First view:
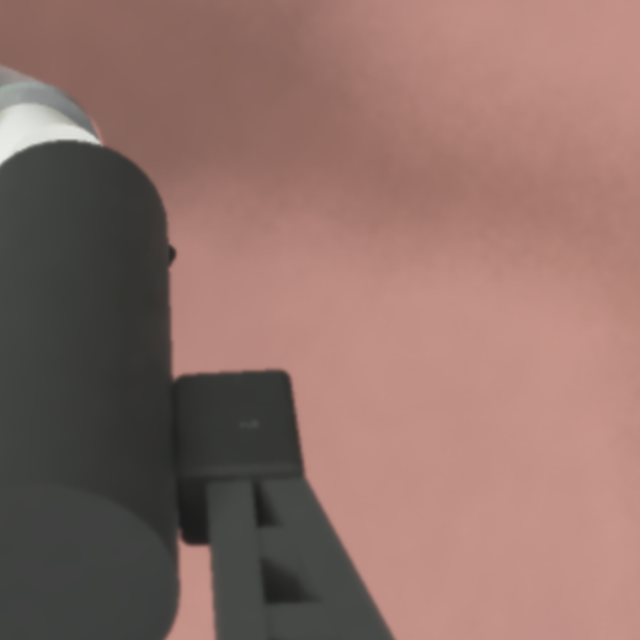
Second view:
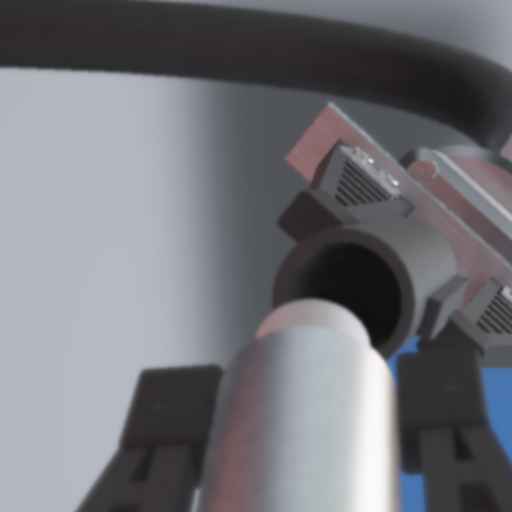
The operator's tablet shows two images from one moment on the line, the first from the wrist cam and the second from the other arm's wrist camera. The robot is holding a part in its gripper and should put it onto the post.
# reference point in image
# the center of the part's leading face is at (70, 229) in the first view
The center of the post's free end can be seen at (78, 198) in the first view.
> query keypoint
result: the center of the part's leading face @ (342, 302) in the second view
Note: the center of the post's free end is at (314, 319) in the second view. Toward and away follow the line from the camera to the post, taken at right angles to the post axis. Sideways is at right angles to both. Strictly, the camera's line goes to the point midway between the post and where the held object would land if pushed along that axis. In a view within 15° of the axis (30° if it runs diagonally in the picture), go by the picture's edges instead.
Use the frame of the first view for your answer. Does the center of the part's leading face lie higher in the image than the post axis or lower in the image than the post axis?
Lower
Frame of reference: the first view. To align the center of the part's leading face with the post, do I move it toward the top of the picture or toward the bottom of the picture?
Up
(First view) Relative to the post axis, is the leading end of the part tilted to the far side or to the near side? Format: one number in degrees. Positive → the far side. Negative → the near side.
11
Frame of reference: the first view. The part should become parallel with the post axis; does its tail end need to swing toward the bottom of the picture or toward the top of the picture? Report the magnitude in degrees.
24° up
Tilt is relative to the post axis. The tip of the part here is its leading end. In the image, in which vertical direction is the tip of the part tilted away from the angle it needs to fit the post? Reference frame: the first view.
Up
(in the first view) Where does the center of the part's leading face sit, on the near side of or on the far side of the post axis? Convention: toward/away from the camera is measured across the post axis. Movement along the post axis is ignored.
Near side
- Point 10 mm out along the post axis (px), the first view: (111, 217)
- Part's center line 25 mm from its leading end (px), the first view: (60, 356)
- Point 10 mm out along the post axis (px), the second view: (317, 282)
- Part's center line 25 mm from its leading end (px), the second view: (373, 286)
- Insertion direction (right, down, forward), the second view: [0.05, 0.58, -0.81]
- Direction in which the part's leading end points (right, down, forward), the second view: [-0.12, 0.20, -0.97]
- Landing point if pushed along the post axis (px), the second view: (341, 341)
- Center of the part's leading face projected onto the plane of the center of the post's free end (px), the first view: (39, 209)
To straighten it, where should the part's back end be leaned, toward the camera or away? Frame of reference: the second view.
It should be leaned toward the camera.
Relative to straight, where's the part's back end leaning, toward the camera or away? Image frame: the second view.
It's leaning away from the camera.
